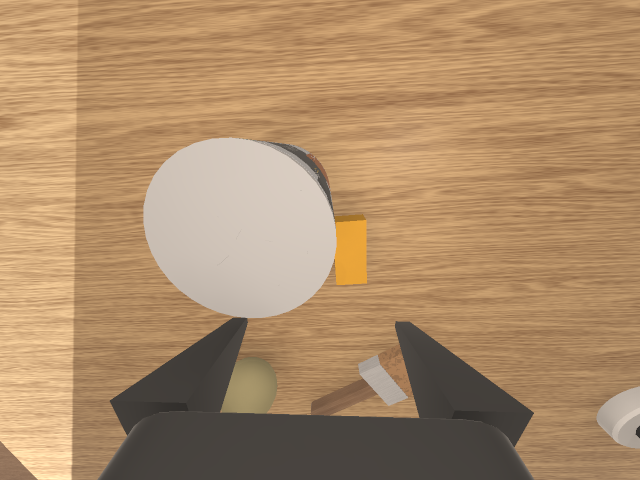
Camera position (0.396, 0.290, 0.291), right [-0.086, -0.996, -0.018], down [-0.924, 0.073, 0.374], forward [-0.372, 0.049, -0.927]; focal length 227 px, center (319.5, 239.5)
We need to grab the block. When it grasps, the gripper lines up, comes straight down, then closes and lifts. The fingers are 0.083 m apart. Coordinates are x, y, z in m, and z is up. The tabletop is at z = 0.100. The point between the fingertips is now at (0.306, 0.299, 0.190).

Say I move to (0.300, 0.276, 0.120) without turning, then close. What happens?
The fingers miss it, and close on air.

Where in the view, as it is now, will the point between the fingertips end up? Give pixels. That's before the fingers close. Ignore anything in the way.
(349, 267)

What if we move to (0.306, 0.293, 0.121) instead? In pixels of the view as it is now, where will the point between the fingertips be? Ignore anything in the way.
(328, 263)

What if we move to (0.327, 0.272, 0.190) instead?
(368, 286)

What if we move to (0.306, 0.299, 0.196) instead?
(320, 330)

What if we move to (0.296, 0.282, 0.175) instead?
(349, 315)

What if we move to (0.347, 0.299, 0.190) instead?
(314, 255)

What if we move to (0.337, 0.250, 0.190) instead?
(412, 266)

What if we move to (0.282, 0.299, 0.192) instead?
(324, 356)
